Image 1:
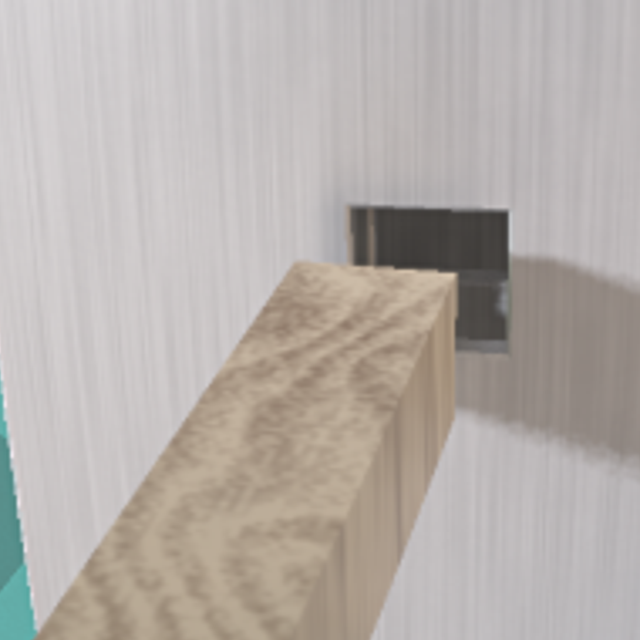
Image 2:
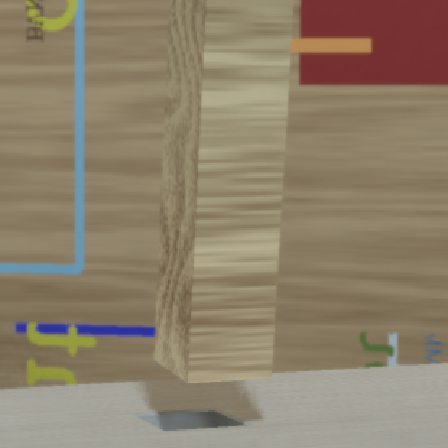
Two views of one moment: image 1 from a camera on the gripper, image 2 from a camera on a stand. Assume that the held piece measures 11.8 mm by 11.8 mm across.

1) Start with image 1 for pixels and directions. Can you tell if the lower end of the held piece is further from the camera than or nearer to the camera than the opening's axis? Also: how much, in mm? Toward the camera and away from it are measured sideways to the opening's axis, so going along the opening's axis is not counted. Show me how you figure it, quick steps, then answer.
Image 1: tip at (375, 340), opening at (429, 283)
Image 2: tip at (211, 368), opening at (191, 419)
Let g be the gap along the axis, d the offset away from image 1's camera, and s the offset to the right in image 1
s ≈ -2.9 mm
In image 1 it looks 4.9 mm out along the axis: 0.42 g + 0.91 d + 0.03 s = 4.9
In image 2 it looks 6.7 mm out along the axis: 0.98 g + 0.04 d + 0.19 s = 6.7
Solving: g = 7.3 mm, d = 2.1 mm
Final answer: further, 2.1 mm

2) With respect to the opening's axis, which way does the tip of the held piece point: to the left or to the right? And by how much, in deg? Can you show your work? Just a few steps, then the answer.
Tip at (375, 340)
30 mm back along its center line: (258, 566)
If it were straight, that would be at (315, 574)
The difference has a component of 57.3 px to the left
At about 17.64 px/mm, that's 57.3 / 17.64 = 3.2 mm
Its rear end leans asin(3.2 / 30) = 6° that way, so its tip points to the right
Final answer: right, 6°
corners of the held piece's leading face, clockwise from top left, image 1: (295, 260), (455, 273), (454, 418), (300, 403)
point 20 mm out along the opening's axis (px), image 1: (403, 408)
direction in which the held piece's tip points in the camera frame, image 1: [0.20, -0.30, 0.93]
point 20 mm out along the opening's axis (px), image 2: (192, 271)
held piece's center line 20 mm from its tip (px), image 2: (219, 220)
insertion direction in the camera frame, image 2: [0.00, 0.99, 0.12]
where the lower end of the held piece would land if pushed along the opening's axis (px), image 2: (211, 422)
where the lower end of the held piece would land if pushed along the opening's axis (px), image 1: (386, 298)
